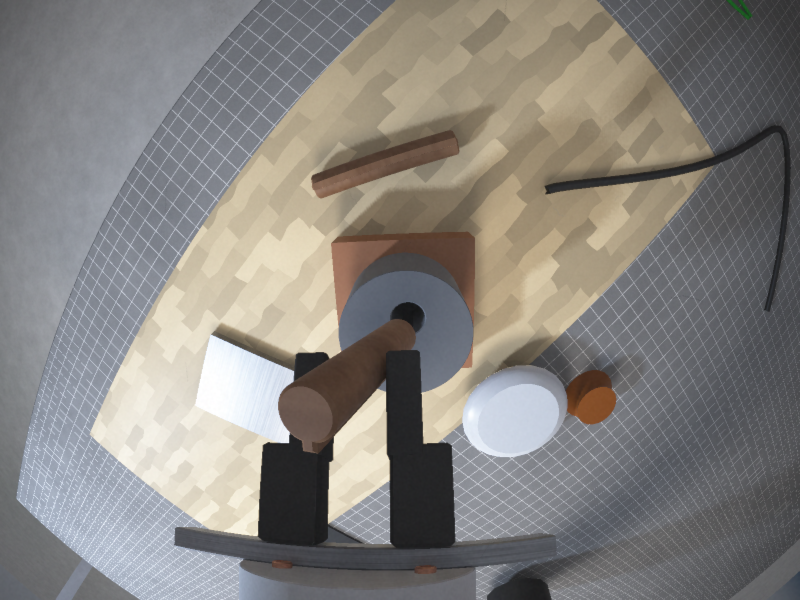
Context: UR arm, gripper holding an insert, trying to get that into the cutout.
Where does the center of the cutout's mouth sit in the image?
(408, 318)

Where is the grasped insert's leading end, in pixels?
(398, 336)

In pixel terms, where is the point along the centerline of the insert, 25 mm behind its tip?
(380, 351)

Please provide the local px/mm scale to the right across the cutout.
2.3

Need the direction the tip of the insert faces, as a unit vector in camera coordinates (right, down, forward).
[0.27, -0.14, 0.95]

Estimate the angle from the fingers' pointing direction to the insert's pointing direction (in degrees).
55

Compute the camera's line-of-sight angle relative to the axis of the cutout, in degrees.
21

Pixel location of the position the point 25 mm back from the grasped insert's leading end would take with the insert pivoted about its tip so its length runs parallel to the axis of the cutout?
(397, 365)

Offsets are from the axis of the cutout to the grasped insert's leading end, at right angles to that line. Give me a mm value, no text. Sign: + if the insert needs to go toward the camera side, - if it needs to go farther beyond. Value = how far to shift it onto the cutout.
-0.7

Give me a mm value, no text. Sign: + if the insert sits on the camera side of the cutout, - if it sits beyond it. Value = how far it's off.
0.7

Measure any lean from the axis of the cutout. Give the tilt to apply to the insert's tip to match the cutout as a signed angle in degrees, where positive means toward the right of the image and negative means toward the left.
-13°

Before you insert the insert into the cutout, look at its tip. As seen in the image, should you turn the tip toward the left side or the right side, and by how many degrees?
The left side, 13 degrees

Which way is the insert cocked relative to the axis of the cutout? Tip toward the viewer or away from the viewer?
away

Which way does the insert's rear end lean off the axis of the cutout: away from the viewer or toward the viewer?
toward
